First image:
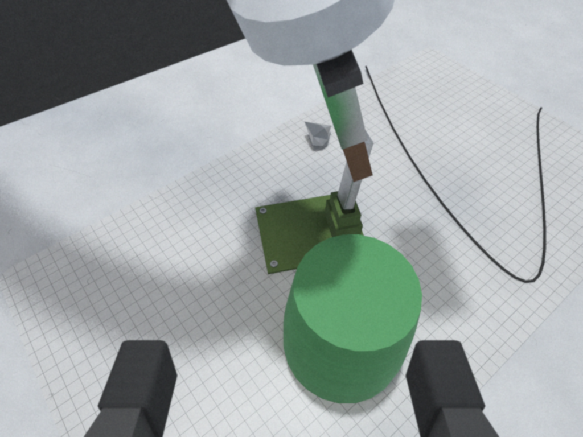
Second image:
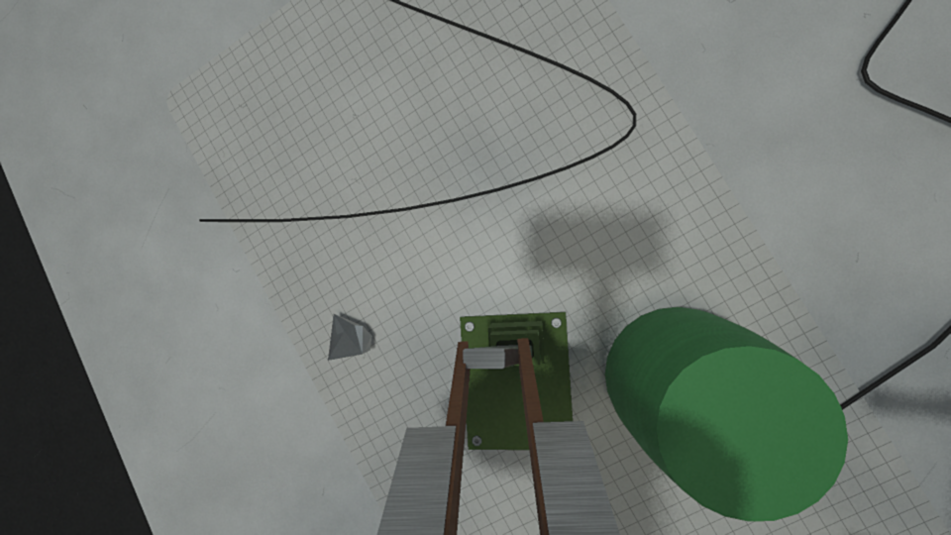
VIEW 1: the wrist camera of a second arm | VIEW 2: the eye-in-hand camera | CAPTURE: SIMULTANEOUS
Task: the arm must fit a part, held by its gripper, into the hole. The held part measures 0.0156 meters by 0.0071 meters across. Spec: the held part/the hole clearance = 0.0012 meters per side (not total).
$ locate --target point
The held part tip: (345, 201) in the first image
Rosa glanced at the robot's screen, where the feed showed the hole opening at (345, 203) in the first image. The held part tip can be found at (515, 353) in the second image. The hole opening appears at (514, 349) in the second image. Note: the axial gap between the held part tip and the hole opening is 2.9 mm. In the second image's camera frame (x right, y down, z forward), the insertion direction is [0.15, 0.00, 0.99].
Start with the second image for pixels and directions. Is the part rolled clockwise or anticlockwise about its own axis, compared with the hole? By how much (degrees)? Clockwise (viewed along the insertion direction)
0 deg
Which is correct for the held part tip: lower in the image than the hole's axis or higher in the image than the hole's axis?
Lower
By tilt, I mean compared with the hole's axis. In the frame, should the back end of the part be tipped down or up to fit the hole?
down
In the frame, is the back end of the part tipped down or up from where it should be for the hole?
up
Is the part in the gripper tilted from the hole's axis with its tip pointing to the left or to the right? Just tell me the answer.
Right
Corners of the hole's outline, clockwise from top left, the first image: (335, 194), (348, 192), (356, 212), (342, 214)
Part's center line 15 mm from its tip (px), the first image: (350, 184)
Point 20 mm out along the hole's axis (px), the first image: (349, 184)
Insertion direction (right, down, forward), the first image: [0.00, 0.59, 0.81]
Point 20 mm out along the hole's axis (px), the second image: (512, 358)
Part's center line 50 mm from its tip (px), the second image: (484, 358)
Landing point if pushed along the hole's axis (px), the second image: (516, 351)
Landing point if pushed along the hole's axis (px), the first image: (344, 204)
